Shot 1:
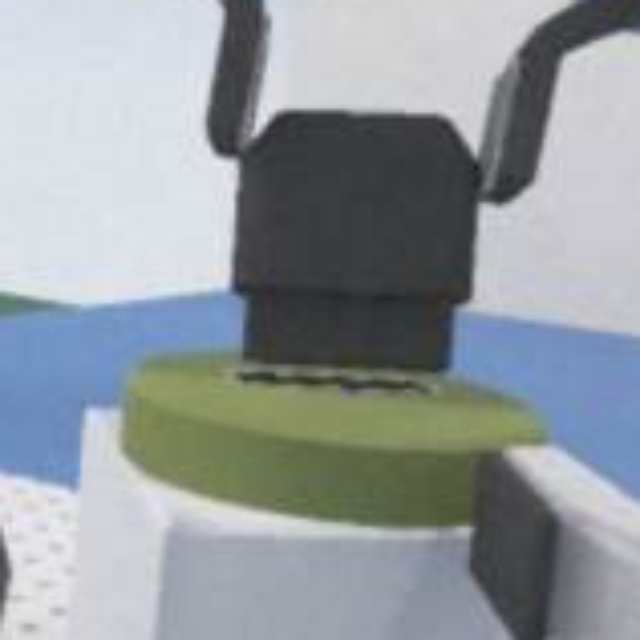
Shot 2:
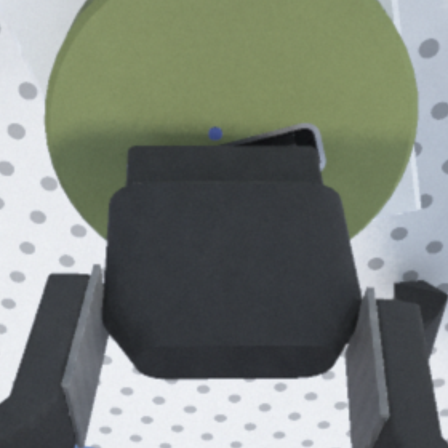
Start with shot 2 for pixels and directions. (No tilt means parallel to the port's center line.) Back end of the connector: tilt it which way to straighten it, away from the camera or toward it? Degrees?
Toward the camera, 16°
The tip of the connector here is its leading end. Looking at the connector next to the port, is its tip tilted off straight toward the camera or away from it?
Its tip is tilted off toward the camera.
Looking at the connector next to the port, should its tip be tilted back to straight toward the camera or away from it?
Its tip should be tilted back away from the camera.
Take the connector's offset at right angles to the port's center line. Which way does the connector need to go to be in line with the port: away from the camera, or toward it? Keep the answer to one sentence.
It needs to go away from the camera.
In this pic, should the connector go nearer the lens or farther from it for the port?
Farther
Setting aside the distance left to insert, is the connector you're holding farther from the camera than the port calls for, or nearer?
Nearer
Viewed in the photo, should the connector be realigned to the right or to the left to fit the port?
Right
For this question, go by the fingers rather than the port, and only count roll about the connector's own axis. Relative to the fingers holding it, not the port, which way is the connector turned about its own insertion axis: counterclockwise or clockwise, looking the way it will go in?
Clockwise
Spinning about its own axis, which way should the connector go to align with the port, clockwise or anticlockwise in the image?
It should go anticlockwise.
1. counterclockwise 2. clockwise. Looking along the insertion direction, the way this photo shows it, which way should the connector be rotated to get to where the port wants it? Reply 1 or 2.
1
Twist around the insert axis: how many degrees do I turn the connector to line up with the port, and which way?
19°, counterclockwise
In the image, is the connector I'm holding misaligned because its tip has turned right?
No
